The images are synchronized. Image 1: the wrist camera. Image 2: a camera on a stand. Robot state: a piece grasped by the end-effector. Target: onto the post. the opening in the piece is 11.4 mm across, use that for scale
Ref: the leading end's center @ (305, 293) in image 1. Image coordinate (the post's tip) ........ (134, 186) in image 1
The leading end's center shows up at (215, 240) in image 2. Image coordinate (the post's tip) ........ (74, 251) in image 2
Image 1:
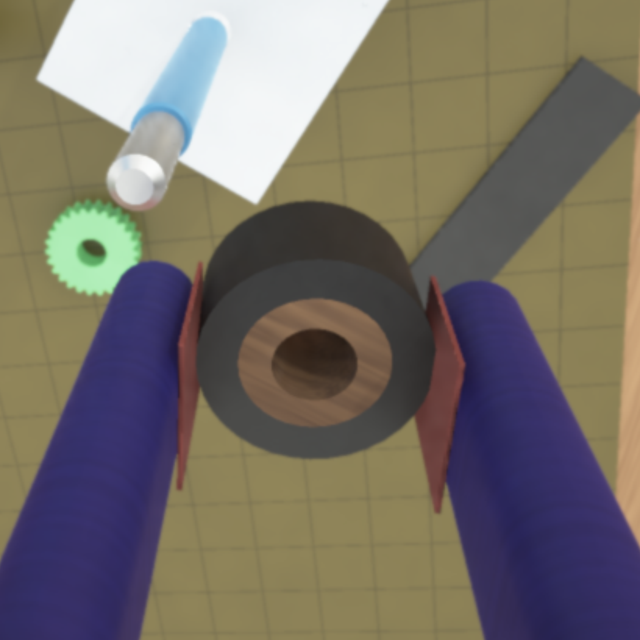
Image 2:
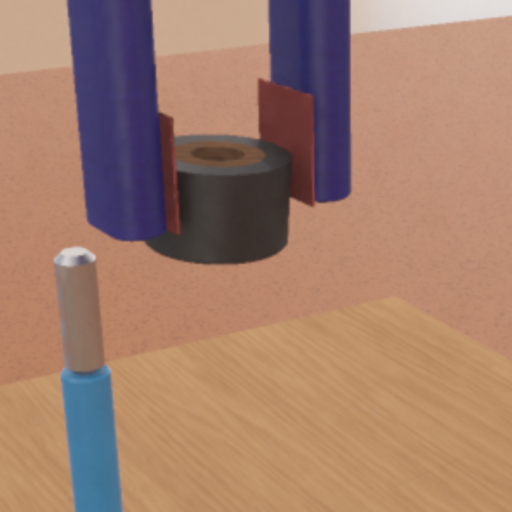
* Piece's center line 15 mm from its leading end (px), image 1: (312, 346)
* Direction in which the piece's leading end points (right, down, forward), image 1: [0.08, -0.44, 0.89]
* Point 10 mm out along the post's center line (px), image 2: (69, 207)
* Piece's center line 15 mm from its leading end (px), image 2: (217, 174)
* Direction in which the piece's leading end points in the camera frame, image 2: [-0.05, 0.90, 0.42]
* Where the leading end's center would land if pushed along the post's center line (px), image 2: (216, 247)
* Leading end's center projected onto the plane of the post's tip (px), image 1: (305, 289)
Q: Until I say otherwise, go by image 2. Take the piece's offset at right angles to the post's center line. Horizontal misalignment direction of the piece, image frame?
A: right
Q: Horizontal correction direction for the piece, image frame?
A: left
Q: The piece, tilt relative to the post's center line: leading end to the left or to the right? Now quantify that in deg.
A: Left, 4°
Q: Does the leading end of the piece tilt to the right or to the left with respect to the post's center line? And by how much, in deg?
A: Left, 4°
